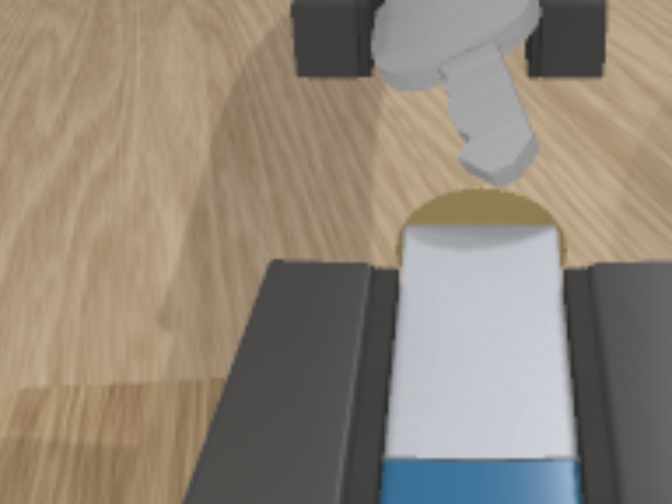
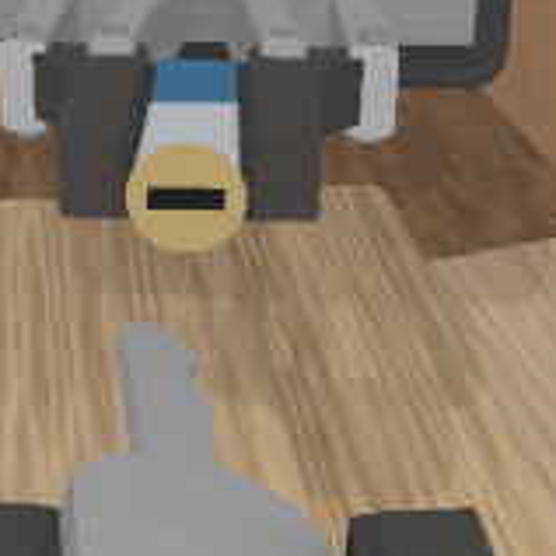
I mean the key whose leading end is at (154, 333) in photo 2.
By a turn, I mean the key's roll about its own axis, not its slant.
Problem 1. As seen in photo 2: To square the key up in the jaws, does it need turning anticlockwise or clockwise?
anticlockwise
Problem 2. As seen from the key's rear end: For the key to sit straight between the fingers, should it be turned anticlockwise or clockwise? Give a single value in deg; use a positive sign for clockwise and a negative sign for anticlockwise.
-24
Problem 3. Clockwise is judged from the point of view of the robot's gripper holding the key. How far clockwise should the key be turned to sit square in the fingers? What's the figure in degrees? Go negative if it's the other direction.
-24
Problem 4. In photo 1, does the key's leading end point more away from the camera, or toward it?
toward
